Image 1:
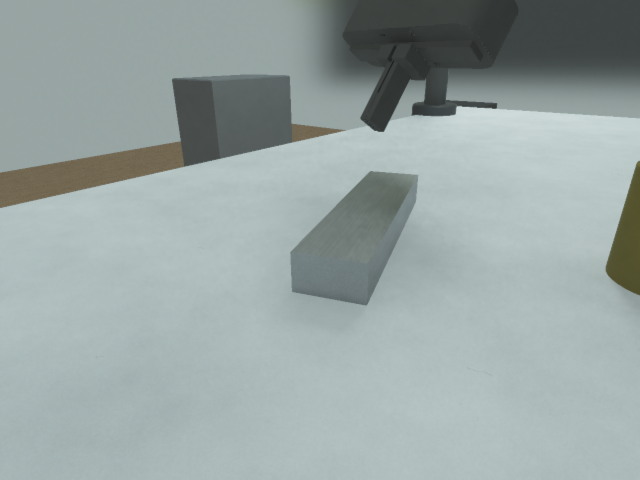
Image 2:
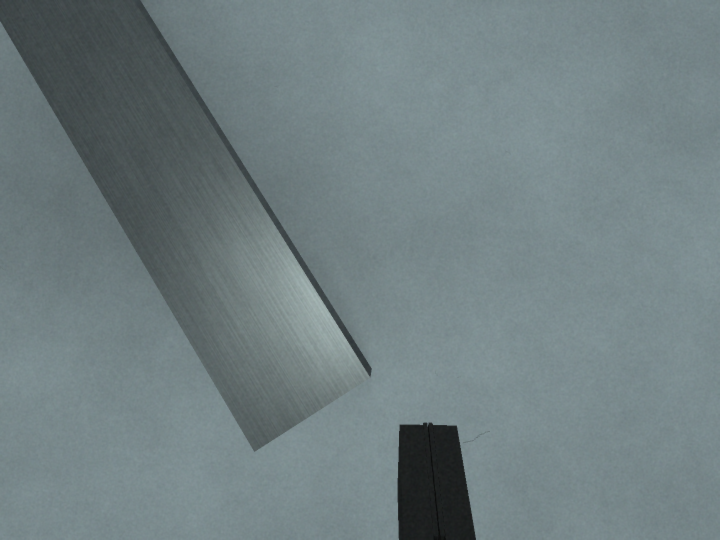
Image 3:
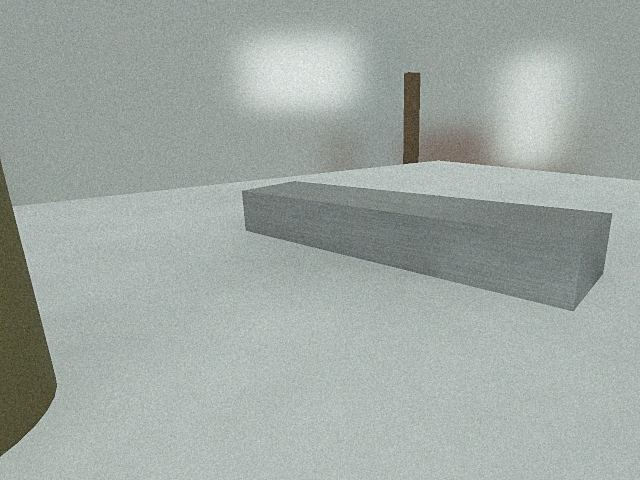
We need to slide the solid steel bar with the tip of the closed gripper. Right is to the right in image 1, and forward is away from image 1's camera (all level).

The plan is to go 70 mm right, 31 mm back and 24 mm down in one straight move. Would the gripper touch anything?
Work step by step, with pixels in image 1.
Path of the gripper's tip: (371, 125) to (461, 161)
Height above the table: 58 mm to 34 mm
Nothing is in the way.
Answer: No
